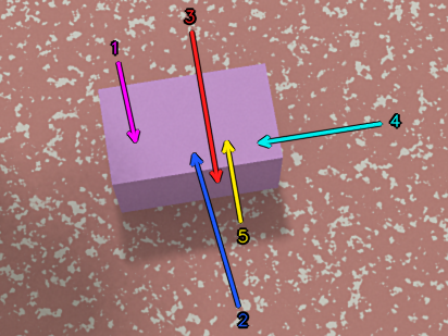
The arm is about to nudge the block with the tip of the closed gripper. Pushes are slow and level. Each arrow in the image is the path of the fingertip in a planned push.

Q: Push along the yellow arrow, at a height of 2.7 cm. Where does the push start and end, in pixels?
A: From [240, 221] to [226, 142]

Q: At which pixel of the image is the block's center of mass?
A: [191, 140]

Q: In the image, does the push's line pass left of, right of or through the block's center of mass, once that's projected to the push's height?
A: Right of it

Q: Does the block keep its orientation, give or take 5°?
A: No
